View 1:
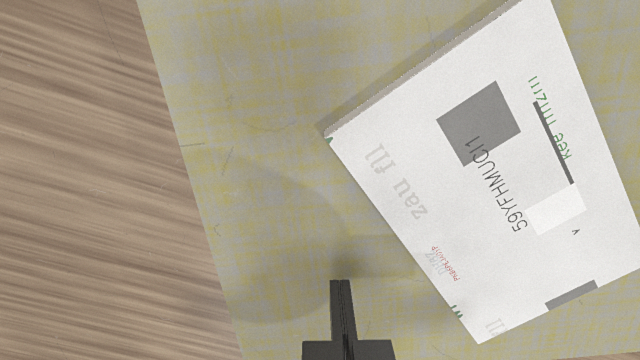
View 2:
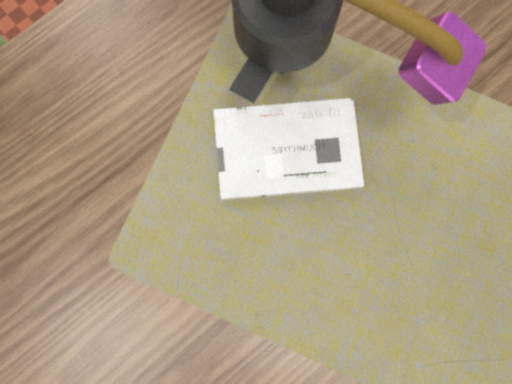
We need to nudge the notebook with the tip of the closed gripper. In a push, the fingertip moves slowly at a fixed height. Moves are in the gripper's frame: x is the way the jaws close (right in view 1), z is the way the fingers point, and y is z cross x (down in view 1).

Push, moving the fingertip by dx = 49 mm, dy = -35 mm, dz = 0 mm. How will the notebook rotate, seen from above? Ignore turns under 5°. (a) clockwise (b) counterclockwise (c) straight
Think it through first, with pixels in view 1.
The push goes from (339, 292) to (456, 226).
In view 1, it goes mostly right.
The center of mass is at (496, 199).
The push's line passes through the center of mass.
Pushing right, through the center of mass, slides it with almost no turn.
Answer: c
